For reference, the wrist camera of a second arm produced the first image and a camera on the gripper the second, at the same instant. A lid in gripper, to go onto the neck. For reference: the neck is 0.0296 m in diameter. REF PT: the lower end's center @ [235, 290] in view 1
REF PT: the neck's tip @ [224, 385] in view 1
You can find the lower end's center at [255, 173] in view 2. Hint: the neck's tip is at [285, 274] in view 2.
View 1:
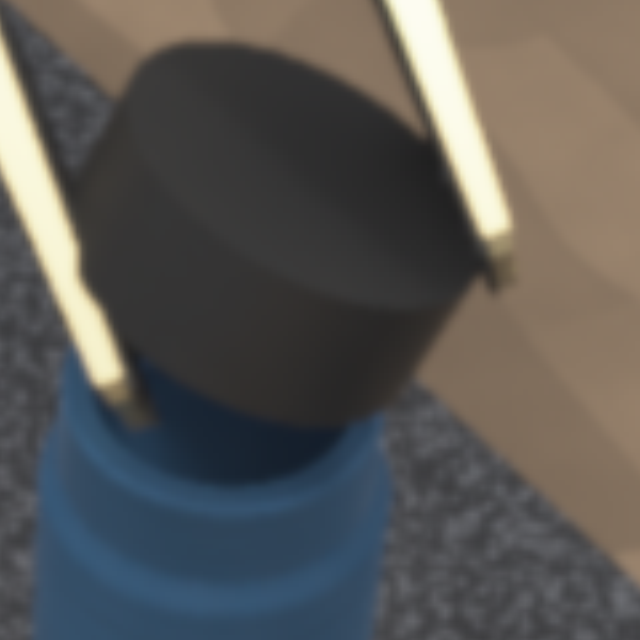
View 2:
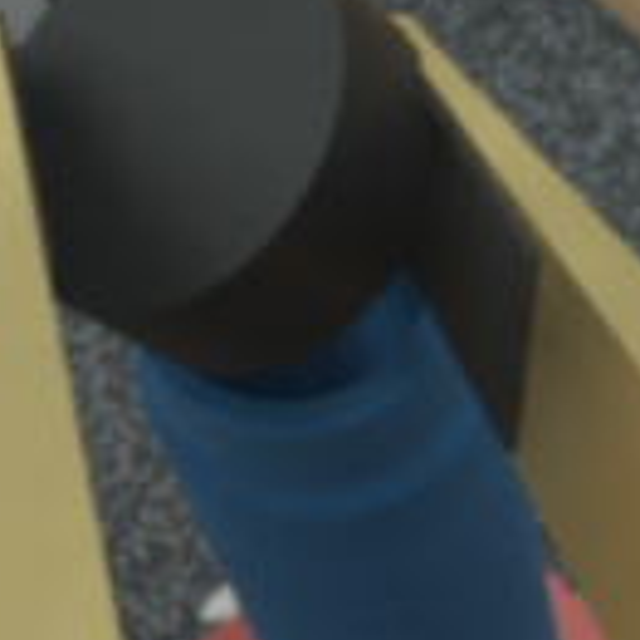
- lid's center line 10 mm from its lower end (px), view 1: [286, 206]
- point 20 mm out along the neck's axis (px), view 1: [238, 231]
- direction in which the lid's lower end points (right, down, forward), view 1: [-0.41, 0.72, 0.56]
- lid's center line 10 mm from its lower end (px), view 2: [184, 126]
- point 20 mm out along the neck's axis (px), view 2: [241, 145]
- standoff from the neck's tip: 14 mm
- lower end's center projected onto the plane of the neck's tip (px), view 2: [284, 261]
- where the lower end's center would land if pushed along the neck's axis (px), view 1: [225, 396]
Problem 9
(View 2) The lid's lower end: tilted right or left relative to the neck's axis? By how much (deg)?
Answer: 24° right
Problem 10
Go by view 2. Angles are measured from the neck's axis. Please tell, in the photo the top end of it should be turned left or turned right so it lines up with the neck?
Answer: right
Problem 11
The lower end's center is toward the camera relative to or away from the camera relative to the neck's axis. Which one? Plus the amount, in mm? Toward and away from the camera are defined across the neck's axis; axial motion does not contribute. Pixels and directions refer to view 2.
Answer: 1 mm away
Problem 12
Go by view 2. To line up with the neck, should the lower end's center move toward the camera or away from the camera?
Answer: toward
